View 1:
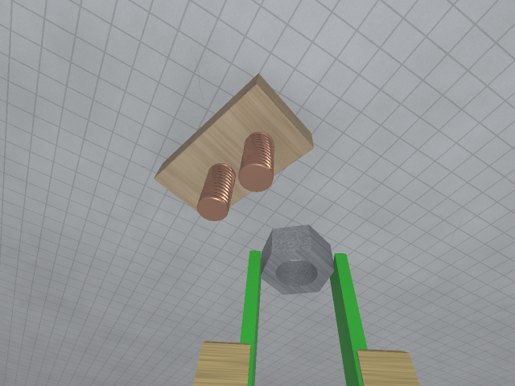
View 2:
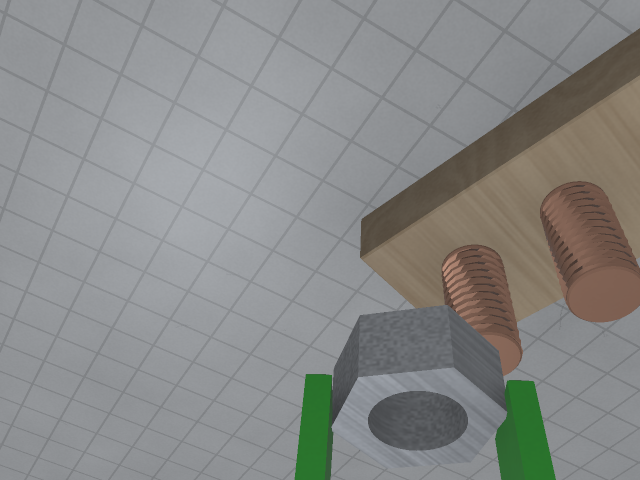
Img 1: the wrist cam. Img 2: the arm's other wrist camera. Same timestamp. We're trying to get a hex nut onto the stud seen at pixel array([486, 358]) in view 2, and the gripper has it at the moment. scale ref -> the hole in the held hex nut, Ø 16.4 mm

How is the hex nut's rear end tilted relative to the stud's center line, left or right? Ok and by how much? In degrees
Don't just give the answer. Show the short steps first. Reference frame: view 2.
Leading end at (414, 358)
10 mm back along its center line: (416, 404)
If it were straight, that would be at (416, 402)
The difference has a component of 0.2 px left
At about 5.97 px/mm, that's 0.2 / 5.97 = 0.0 mm
Its rear end leans asin(0.0 / 10) = 0° that way
Answer: 0°
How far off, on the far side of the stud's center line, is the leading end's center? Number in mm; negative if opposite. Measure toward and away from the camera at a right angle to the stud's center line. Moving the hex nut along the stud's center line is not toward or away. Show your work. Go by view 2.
View 2: leading end at (414, 358), stud at (486, 358)
View 1: leading end at (295, 248), stud at (255, 178)
Let g be the gap along the axis, d the offset away from view 2's camera, and s the offset to the right in view 2
s ≈ -13.9 mm
In view 2 it looks -1.5 mm out along the axis: 0.74 g + 0.67 d + 0.04 s = -1.5
In view 1 it looks 27.6 mm out along the axis: 0.58 g - 0.78 d + 0.23 s = 27.6
Solving: g = 20.6 mm, d = -24.2 mm
Answer: -24.2
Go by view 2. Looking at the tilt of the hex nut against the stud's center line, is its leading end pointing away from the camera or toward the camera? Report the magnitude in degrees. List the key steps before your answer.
If it were straight, the hex nut would be seen about 48° from end-on
It's seen about 50° from end-on
Its rear end leans 50 - 48 = 2° away from the camera, so its leading end points toward the camera
Answer: Toward, 2°
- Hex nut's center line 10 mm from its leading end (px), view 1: (296, 266)
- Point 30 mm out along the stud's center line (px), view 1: (250, 226)
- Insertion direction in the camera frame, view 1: [0.06, -0.62, 0.79]
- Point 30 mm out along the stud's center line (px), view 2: (505, 479)
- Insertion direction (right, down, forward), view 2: [0.06, -0.62, 0.79]
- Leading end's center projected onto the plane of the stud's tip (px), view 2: (410, 282)
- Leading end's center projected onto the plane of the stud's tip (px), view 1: (293, 216)
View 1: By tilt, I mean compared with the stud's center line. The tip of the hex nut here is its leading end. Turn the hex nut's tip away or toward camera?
toward
